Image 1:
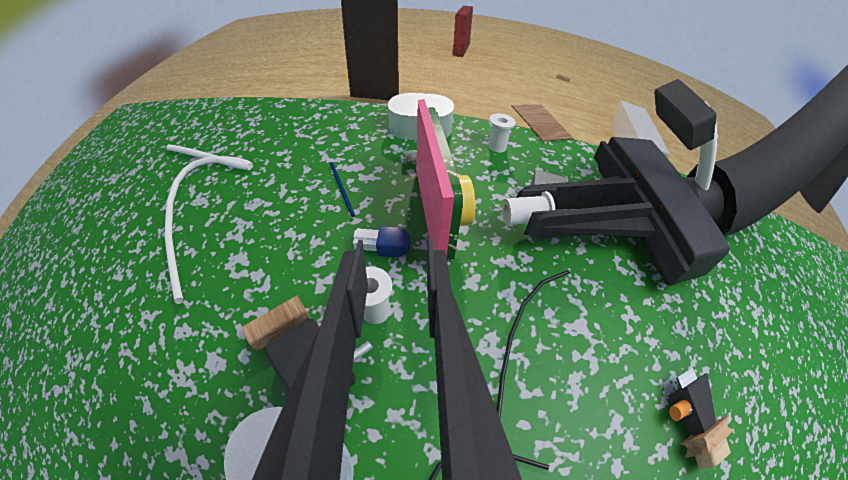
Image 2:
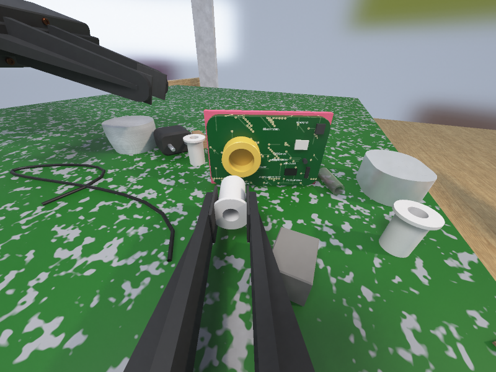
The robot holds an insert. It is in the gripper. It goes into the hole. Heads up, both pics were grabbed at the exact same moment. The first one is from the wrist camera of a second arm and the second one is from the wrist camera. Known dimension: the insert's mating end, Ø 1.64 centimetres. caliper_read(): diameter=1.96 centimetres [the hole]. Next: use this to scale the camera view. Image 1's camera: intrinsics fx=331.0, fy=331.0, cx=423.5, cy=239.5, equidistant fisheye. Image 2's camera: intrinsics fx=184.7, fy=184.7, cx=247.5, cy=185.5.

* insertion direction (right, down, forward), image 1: [-0.99, 0.09, -0.10]
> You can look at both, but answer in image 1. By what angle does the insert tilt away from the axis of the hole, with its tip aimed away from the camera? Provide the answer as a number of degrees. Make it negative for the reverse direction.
0
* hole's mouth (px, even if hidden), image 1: (468, 200)
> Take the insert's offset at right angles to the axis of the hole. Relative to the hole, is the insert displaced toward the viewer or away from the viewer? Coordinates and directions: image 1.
Away from the viewer
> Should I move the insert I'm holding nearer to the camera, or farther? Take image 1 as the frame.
I should move it nearer.
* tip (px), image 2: (233, 185)
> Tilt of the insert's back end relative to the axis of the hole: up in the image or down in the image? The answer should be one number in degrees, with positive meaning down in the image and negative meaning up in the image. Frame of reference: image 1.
0
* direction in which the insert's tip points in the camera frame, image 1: [-0.99, 0.09, -0.11]
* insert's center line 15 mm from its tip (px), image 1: (528, 210)
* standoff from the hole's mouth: 23.8 mm
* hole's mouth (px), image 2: (241, 160)
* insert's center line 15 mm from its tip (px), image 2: (232, 199)
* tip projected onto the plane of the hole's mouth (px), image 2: (234, 168)
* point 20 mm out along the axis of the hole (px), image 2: (241, 174)
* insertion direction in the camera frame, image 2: [-0.02, -0.56, 0.83]
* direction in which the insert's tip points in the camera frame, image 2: [-0.03, -0.56, 0.83]
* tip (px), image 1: (506, 211)
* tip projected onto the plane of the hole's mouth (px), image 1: (469, 214)
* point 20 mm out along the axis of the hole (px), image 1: (500, 198)
